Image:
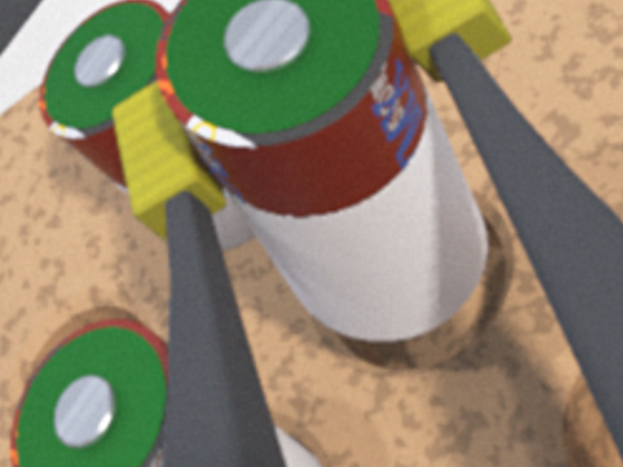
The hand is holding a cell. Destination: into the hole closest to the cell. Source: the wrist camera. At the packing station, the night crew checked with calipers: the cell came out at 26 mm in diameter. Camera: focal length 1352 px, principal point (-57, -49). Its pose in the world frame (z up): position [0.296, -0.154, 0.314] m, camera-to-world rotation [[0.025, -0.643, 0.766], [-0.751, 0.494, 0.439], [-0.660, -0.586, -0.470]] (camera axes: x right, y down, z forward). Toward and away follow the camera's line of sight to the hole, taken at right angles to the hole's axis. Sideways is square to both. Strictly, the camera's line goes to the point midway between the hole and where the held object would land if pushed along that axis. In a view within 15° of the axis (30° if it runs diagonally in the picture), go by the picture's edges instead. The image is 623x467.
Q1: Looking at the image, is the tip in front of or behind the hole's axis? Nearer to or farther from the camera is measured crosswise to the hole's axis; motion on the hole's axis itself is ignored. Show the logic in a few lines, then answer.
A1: Tip at (383, 247), hole at (406, 273)
Gap along the axis ≈ 13.6 mm
Pushed straight in, it lands at (433, 295)
Its miss has a component of 34.8 px toward the viewer
Scale that way ≈ 6.11 px/mm
Offset = 34.8 / 6.11 = 5.7 mm
Answer: in front

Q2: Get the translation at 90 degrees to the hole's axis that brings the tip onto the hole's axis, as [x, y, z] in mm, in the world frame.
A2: [4.9, 2.9, 0.0]

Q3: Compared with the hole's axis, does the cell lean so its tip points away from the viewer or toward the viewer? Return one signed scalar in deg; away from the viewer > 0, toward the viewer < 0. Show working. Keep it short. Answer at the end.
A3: If it were straight, the cell would be seen about 41° from end-on
It's seen about 29° from end-on
Its tail end leans 41 - 29 = 12° toward the viewer, so its tip points away from the viewer
Answer: 12

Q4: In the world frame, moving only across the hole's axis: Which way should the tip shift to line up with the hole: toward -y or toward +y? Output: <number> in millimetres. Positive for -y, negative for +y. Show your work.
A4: Move toward the bottom of the picture ≈ 0.4 mm, along [-0.43, 0.90, 0.00]
Move away from the viewer ≈ 5.7 mm, along [0.90, 0.43, 0.00]
y: 0.4 × 0.9 + 5.7 × 0.43 = 2.8 mm
Answer: -2.8

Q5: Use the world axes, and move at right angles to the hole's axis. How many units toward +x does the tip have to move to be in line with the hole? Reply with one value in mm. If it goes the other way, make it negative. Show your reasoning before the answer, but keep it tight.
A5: Move toward the bottom of the picture ≈ 0.4 mm, along [-0.43, 0.90, 0.00]
Move away from the viewer ≈ 5.7 mm, along [0.90, 0.43, 0.00]
x: 0.4 × -0.43 + 5.7 × 0.9 = 5.0 mm
Answer: 5.0

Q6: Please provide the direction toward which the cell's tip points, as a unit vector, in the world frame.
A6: [0.13, 0.24, -0.96]
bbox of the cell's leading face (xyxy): [286, 161, 487, 341]
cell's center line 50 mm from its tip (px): (268, 38)
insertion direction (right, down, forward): [0.66, 0.59, 0.47]
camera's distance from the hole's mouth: 20.5 cm
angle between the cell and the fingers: 81°
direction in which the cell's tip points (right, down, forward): [0.46, 0.59, 0.66]
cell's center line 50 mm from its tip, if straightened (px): (161, 36)
